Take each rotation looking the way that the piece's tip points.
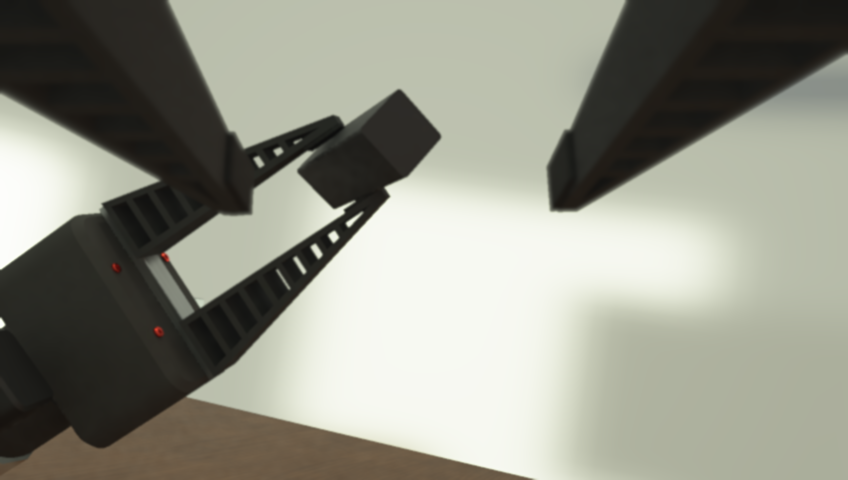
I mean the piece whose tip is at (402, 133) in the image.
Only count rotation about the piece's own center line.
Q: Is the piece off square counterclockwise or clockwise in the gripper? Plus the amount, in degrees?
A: 17° clockwise

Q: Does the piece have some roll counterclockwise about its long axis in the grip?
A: no

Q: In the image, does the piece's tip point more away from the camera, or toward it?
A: toward
